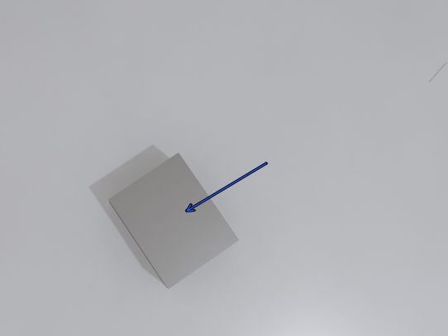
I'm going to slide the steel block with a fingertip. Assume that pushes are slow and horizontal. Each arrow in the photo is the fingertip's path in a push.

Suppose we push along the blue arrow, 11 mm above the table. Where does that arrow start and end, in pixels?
From (266, 163) to (186, 210)

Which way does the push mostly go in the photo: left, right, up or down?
left

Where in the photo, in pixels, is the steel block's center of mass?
(170, 220)

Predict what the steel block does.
It slides along with almost no turn.
